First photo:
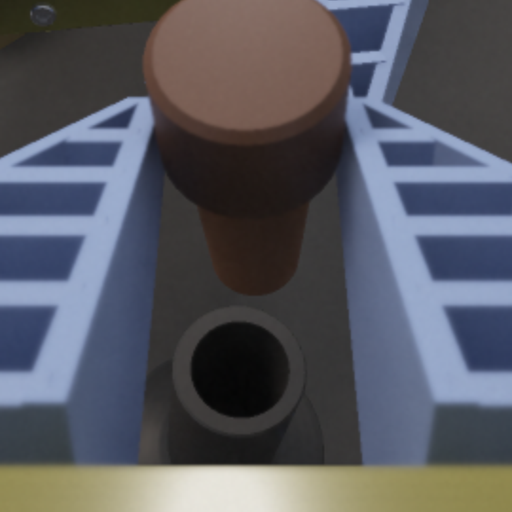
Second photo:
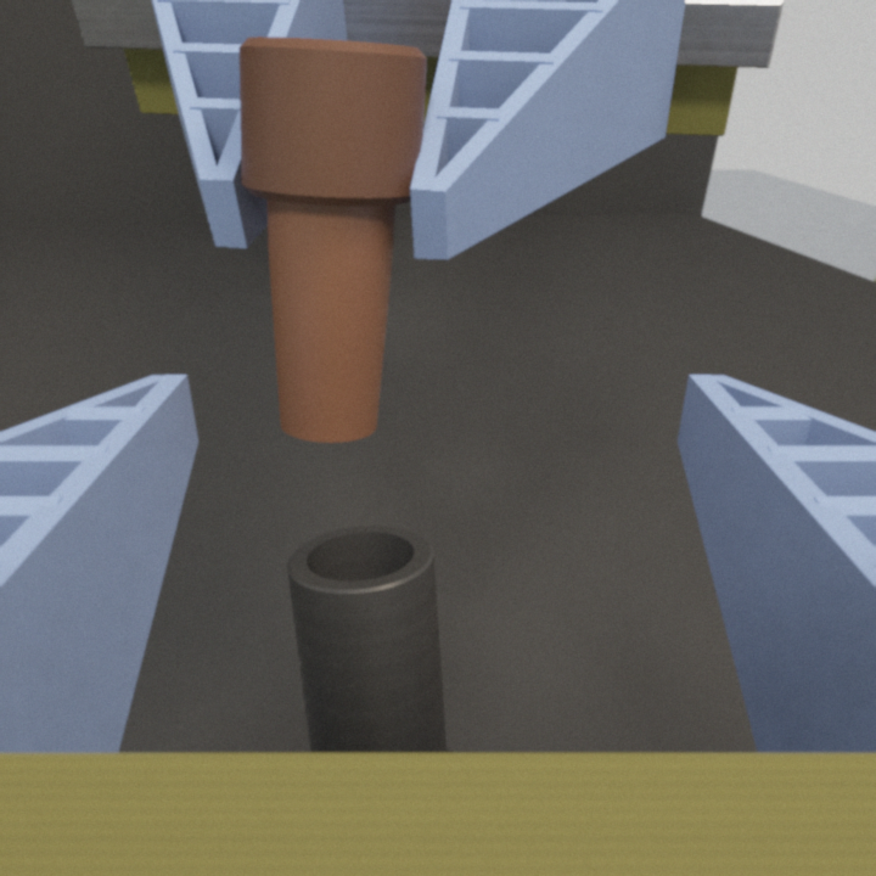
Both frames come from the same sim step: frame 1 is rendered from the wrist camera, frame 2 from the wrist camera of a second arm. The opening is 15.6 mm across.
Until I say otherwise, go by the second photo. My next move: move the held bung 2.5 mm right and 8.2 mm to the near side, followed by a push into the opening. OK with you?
Not yet. That move goes the wrong way. Tilt the held bung's rear end 6 degrees left and 2 degrees to the far side, pivoting on its tip. Shift the held bung 2.5 mm right and 8.2 mm to the far side. Then push it straight in.
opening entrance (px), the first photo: [240, 368]
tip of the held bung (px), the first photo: [255, 255]
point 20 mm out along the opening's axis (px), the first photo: [252, 320]
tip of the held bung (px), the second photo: [328, 425]
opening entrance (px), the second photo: [360, 555]
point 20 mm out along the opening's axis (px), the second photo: [347, 424]
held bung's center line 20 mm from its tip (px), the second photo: [331, 268]
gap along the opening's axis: 22.8 mm
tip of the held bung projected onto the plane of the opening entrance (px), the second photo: [345, 583]
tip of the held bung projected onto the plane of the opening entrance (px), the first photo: [241, 316]
